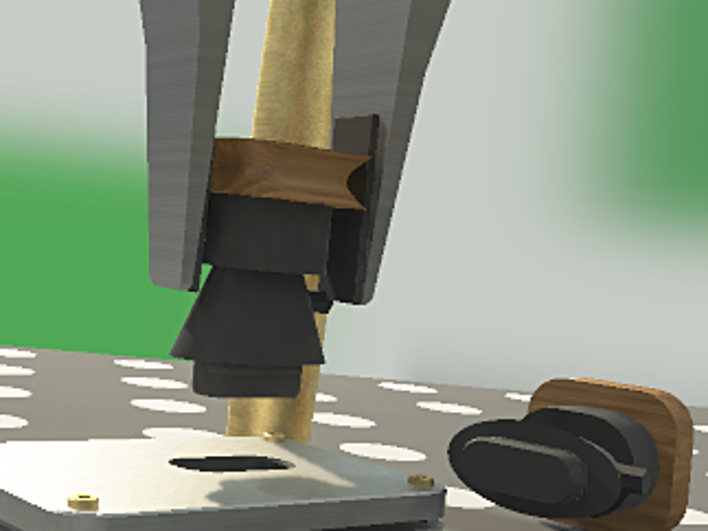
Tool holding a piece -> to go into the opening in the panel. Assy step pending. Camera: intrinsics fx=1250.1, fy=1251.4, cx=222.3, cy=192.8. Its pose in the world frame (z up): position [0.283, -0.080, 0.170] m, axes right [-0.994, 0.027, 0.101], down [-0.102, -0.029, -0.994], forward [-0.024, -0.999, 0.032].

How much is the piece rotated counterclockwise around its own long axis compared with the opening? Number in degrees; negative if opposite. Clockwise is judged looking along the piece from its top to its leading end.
0.9
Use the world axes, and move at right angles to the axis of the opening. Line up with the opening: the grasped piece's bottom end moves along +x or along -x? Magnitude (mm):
+x, 1.2 mm
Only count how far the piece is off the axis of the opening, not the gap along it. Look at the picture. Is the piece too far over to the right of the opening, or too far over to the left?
right
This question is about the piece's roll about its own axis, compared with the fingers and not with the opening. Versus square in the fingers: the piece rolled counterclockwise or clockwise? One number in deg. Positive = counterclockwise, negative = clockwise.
13.2
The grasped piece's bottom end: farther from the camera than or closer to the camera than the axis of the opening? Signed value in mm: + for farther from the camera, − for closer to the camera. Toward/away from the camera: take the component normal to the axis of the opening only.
1.6
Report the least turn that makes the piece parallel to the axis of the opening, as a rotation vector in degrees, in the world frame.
[0, 0, 0]
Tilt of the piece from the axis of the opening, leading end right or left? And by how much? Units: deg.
0.0°
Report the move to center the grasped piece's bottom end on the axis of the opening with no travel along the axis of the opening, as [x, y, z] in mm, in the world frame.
[1.2, 1.5, 0.0]
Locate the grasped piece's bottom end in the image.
(246, 394)
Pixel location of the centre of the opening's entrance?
(233, 463)
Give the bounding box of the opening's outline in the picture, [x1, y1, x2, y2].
[172, 456, 292, 471]
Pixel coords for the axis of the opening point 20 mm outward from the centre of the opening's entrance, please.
(244, 354)
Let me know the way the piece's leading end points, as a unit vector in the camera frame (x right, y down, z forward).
[-0.10, 0.99, -0.03]
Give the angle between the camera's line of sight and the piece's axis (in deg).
82.8°
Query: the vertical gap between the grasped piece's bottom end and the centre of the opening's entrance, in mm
12.5 mm
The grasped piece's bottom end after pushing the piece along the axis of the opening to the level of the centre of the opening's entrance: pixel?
(239, 462)
